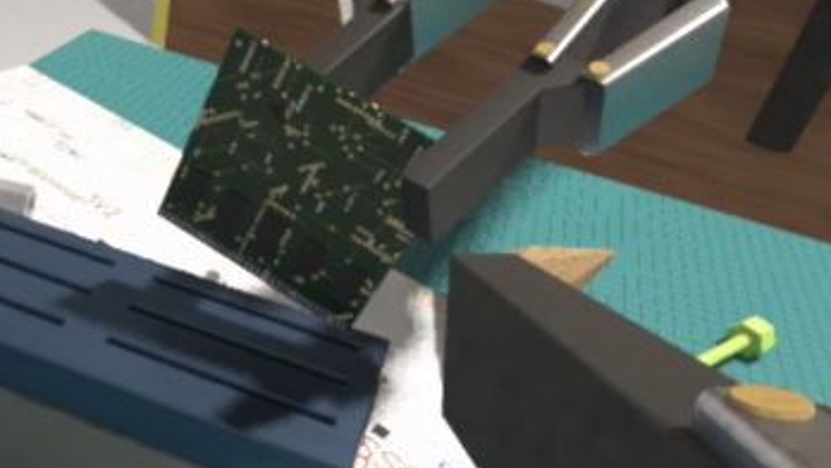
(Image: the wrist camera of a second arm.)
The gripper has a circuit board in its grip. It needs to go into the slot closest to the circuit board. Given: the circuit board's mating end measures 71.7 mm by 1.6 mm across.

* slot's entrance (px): (253, 311)
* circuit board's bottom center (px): (249, 272)
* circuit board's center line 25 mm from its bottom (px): (281, 213)
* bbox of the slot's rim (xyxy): [151, 274, 360, 350]
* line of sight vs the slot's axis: 52 degrees
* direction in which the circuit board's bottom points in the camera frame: [-0.35, 0.74, 0.57]
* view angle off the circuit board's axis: 54 degrees
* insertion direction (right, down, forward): [-0.13, 0.83, 0.55]
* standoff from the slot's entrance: 17.2 mm
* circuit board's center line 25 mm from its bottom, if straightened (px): (263, 206)
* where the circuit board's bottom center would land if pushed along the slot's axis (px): (241, 313)

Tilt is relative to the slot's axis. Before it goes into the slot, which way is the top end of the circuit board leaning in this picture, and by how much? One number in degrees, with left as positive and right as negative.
-14°

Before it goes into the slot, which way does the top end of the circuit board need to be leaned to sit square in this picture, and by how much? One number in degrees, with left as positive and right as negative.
14°

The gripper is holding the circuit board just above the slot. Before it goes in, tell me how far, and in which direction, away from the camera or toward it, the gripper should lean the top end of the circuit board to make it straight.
2 degrees, away from the camera

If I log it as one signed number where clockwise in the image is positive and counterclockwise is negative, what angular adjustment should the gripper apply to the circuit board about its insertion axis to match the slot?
-4°

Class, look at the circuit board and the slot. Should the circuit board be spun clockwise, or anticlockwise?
anticlockwise

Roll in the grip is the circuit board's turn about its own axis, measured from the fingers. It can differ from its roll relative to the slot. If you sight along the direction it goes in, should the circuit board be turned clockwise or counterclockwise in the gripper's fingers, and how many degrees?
Clockwise, 25 degrees

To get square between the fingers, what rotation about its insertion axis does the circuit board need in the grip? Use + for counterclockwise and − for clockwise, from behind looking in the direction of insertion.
-25°
